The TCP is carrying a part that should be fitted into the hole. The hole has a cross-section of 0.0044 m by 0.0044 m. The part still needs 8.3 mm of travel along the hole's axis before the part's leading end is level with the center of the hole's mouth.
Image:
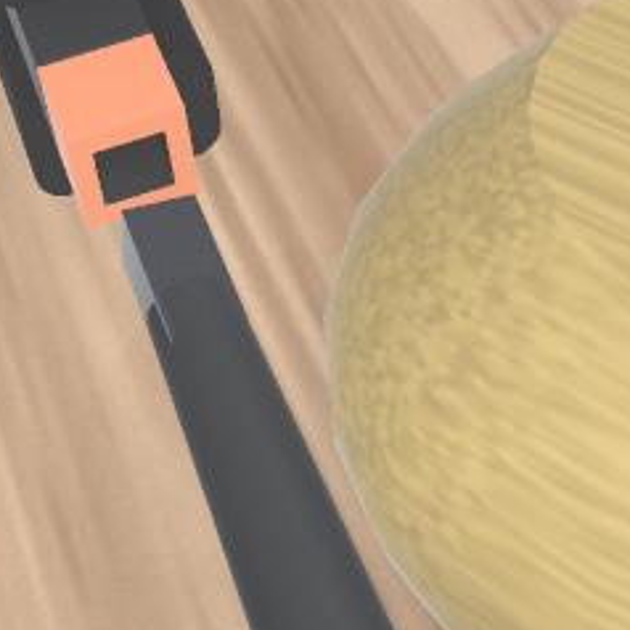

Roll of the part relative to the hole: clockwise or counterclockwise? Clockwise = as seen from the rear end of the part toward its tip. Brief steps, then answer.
Across its tip, its midline runs from (120, 233) to (192, 216)
Matched to the hole, that would run from (120, 237) to (192, 213)
So it's rolled about 8° clockwise
=> Clockwise

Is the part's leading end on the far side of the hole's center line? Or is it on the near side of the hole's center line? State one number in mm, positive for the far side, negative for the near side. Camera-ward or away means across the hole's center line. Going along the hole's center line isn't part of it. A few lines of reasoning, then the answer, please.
Tip at (156, 225), hole at (134, 169)
Gap along the axis ≈ 8.3 mm
Pushed straight in, it lands at (117, 127)
Its miss has a component of 45.3 px to the near side
Scale that way ≈ 12.6 px/mm
Offset = 45.3 / 12.6 = 3.6 mm
=> -3.6

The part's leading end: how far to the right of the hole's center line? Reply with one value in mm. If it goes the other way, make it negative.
0.0

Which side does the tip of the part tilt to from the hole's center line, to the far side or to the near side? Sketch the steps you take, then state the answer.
Tip at (156, 225)
20 mm back along its center line: (283, 537)
If it were straight, that would be at (273, 514)
The difference has a component of 27.4 px to the far side
At about 11.77 px/mm, that's 27.4 / 11.77 = 2.3 mm
Its rear end leans asin(2.3 / 20) = 7° that way, so its tip points to the near side
=> Near side

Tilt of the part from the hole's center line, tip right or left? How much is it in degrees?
0°

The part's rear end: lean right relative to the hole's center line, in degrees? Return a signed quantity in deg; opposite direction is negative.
0

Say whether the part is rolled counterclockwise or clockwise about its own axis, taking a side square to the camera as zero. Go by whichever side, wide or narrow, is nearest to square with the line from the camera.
Clockwise
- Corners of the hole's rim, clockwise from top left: (92, 153), (165, 130), (175, 184), (105, 206)
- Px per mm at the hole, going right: 17.2
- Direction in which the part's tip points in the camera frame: [-0.30, -0.77, 0.56]
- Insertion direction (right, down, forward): [-0.27, -0.71, 0.65]
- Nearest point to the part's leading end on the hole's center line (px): (174, 266)
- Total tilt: 7°
